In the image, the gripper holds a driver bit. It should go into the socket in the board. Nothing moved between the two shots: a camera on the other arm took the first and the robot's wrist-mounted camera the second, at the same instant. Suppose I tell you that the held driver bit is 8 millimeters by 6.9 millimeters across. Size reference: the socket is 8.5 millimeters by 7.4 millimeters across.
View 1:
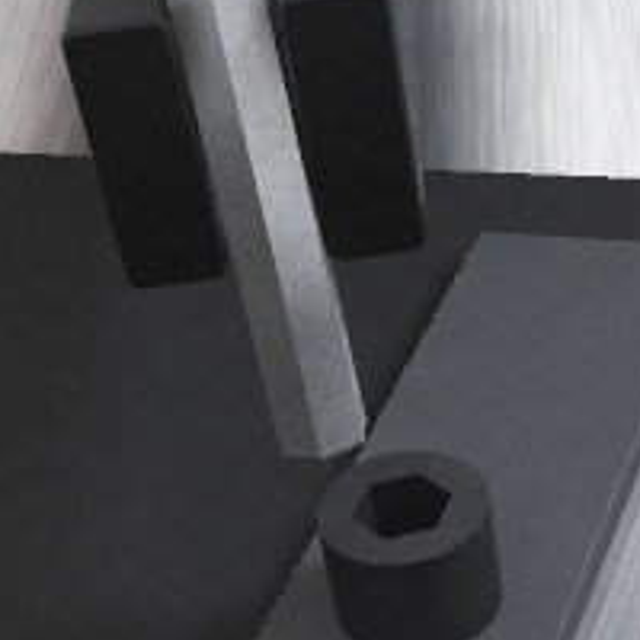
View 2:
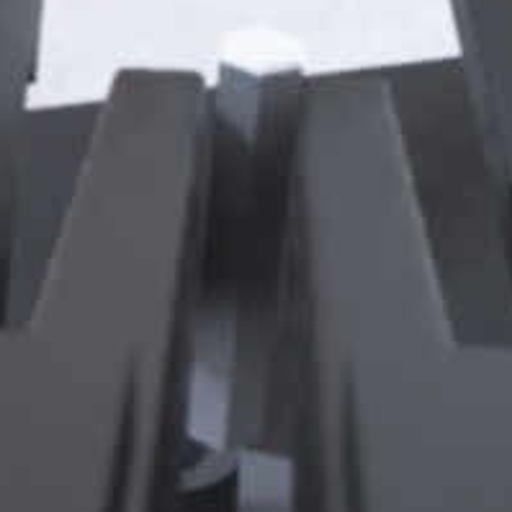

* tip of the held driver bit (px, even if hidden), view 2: (224, 427)
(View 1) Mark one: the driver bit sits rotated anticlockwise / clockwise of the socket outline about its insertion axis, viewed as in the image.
anticlockwise
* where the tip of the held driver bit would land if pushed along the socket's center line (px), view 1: (334, 488)
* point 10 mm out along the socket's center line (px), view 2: (168, 362)
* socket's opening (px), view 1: (402, 506)
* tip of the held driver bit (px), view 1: (325, 442)
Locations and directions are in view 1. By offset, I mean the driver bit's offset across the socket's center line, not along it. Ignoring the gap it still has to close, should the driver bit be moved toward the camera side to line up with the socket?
Yes
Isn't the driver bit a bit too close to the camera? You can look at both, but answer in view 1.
No
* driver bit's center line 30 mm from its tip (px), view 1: (240, 83)
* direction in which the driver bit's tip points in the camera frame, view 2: [-0.09, 0.83, 0.56]
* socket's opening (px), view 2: (167, 452)
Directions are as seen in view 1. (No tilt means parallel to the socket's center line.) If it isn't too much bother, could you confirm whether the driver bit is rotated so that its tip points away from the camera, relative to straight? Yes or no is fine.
No
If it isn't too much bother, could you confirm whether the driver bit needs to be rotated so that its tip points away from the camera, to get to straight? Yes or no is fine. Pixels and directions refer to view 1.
Yes
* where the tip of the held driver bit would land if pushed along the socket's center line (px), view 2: (222, 471)
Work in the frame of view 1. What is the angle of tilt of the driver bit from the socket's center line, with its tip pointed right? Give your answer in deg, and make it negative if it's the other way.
1.9
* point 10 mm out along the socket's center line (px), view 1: (385, 409)
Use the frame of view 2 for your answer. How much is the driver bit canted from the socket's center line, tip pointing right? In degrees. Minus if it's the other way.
-2.8
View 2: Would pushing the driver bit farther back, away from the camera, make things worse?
No
